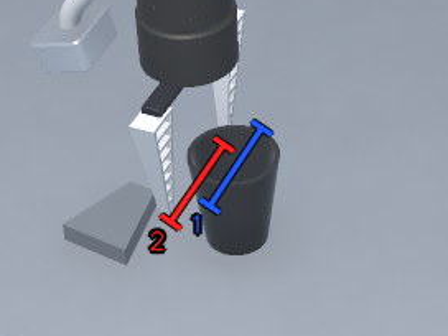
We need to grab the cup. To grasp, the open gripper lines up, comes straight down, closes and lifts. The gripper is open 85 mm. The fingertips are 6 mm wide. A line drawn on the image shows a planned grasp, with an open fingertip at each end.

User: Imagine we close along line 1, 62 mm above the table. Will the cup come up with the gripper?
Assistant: Yes
